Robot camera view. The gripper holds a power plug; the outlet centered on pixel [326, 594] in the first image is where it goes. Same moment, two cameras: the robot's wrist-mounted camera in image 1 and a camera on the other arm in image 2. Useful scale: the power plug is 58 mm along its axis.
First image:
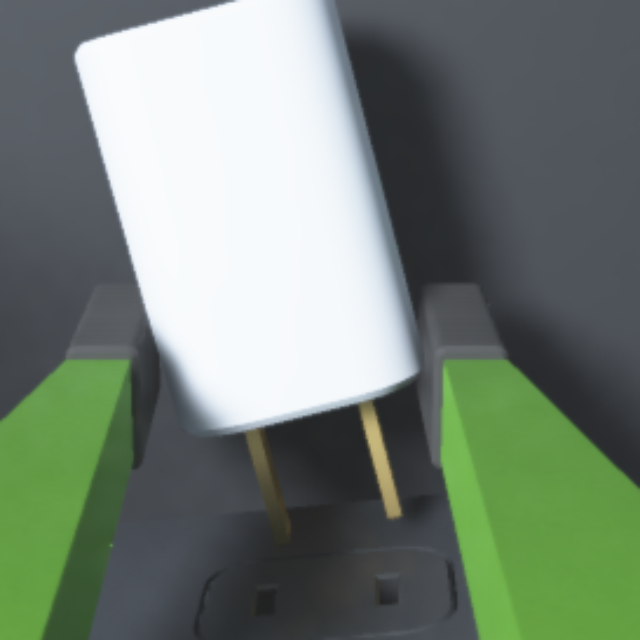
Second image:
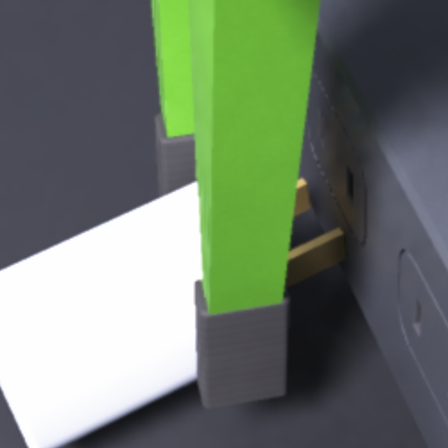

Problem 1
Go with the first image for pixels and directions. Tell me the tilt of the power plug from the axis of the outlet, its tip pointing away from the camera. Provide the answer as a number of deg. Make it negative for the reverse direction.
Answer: -4

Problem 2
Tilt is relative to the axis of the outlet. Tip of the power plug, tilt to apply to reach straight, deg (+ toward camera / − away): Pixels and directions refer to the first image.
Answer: -4°

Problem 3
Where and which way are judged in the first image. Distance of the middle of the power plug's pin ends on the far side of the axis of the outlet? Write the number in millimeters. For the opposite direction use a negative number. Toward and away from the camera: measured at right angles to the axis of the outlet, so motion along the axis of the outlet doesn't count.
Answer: 15.2

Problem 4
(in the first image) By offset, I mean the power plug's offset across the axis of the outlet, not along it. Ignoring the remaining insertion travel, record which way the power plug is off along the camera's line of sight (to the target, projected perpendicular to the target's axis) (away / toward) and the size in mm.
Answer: Away, 15.2 mm

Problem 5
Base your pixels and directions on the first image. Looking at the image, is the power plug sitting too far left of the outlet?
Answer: No

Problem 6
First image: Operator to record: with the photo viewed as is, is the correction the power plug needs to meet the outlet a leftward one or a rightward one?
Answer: Leftward

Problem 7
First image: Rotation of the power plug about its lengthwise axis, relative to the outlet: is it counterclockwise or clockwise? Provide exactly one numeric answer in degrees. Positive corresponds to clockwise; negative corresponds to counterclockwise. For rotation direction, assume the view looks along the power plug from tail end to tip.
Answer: -3

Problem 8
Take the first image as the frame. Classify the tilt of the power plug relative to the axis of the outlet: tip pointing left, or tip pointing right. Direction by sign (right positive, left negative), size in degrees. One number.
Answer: 8

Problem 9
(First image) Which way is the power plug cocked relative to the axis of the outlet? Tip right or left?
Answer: right
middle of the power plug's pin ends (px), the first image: (339, 524)
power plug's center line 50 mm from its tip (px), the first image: (222, 89)
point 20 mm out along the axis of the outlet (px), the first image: (303, 409)
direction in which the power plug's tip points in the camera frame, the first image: [0.25, 0.95, 0.16]
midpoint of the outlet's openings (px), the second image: (335, 156)
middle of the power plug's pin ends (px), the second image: (326, 216)
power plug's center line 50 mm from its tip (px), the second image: (46, 350)
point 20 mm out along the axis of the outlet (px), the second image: (214, 191)
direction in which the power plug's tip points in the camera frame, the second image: [0.88, -0.38, 0.28]
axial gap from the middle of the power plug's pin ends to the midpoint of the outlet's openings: 1.3 mm
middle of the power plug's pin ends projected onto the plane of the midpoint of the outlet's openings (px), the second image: (333, 214)
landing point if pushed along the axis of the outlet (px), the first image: (340, 535)

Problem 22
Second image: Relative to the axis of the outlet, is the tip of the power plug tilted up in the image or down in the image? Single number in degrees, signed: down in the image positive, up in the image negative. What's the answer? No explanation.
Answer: -9
